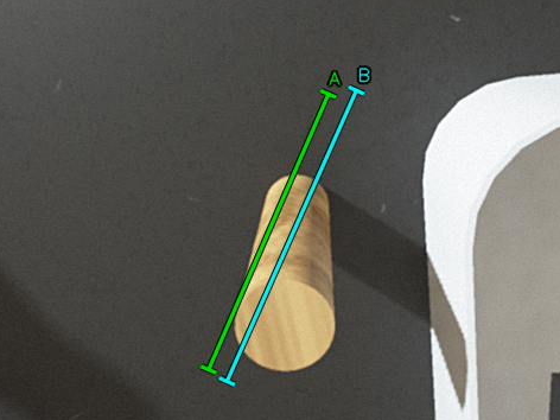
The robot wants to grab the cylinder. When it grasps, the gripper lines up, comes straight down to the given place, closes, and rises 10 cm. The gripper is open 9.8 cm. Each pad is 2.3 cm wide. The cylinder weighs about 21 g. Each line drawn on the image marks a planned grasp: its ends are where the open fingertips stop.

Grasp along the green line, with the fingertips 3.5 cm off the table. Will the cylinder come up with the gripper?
Yes
